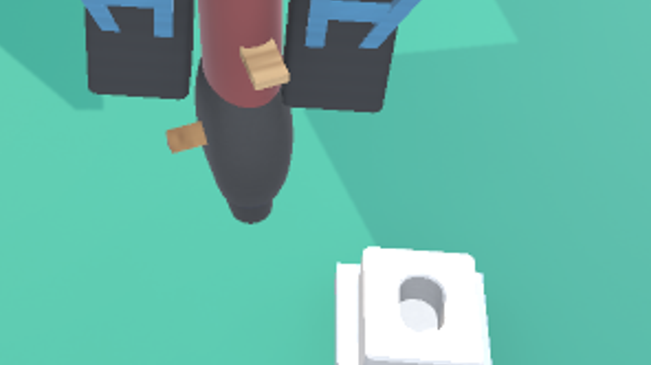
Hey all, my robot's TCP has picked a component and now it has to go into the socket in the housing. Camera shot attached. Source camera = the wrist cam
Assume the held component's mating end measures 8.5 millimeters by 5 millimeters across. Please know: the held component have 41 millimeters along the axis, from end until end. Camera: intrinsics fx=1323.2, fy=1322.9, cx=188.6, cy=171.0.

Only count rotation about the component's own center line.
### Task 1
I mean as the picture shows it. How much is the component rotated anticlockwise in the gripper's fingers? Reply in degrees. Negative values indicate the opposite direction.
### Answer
21

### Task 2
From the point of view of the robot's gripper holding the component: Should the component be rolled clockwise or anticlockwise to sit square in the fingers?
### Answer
clockwise

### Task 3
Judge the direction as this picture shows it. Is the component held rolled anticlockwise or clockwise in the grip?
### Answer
anticlockwise

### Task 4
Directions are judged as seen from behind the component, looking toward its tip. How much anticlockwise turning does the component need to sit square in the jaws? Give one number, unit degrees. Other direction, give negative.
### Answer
-21
